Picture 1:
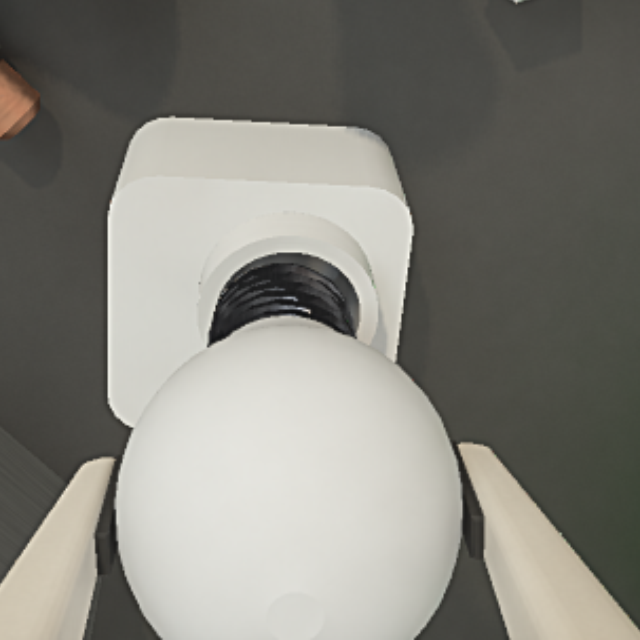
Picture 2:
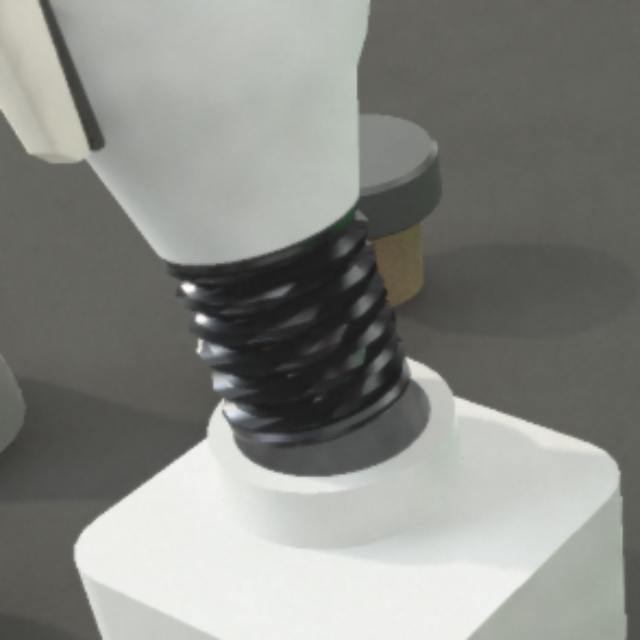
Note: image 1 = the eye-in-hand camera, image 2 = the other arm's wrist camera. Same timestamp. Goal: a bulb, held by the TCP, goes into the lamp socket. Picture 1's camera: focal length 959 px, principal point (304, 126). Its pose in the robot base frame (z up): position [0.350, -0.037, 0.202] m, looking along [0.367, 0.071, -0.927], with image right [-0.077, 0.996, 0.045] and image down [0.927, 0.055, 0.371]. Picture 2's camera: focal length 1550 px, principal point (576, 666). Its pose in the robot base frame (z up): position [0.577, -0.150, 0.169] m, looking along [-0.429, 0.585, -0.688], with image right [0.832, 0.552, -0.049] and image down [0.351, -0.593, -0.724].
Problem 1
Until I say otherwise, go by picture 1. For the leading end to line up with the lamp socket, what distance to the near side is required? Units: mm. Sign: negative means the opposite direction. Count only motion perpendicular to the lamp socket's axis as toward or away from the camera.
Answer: -0.1

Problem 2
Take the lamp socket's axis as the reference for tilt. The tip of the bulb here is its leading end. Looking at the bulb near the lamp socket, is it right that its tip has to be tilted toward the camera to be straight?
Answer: Yes

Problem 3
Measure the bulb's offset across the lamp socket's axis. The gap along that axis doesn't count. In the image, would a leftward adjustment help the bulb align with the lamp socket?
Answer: No

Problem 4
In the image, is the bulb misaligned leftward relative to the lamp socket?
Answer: Yes
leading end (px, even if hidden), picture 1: (281, 326)
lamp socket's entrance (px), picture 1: (288, 315)
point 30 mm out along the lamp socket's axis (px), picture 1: (293, 422)
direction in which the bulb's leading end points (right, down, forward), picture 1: [-0.04, -0.20, 0.98]
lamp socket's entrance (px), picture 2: (331, 417)
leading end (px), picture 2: (321, 400)
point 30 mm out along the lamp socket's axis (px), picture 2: (293, 211)
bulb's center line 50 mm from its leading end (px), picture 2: (187, 16)
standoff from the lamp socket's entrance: 3.5 mm
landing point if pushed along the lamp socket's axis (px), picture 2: (325, 422)
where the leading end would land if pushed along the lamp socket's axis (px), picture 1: (280, 315)
